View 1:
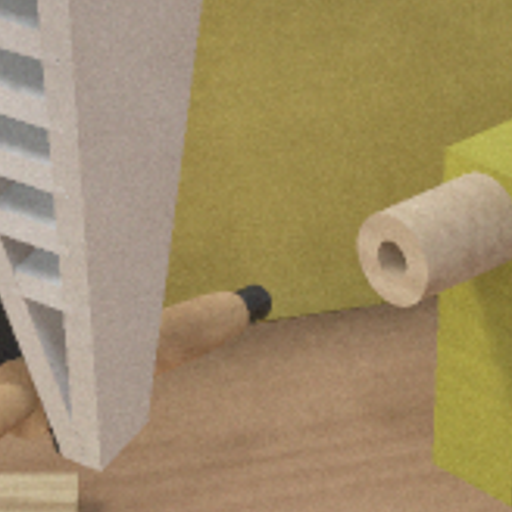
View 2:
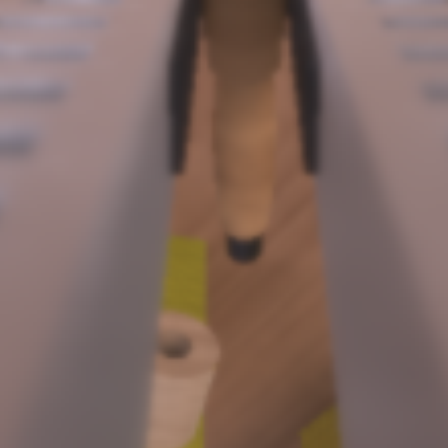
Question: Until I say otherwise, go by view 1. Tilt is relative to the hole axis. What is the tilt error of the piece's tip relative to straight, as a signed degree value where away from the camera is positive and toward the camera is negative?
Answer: +16°
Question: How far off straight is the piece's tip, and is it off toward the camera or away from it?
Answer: 16°, away from the camera
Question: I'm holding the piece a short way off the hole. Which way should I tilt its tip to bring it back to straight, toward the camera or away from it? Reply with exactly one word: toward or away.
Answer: toward
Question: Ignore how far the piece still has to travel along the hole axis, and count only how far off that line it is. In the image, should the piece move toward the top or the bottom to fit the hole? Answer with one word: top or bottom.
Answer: bottom
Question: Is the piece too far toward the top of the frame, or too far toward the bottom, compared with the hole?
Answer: Too far toward the top
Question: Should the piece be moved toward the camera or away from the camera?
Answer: toward the camera
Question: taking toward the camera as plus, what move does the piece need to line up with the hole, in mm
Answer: +5 mm
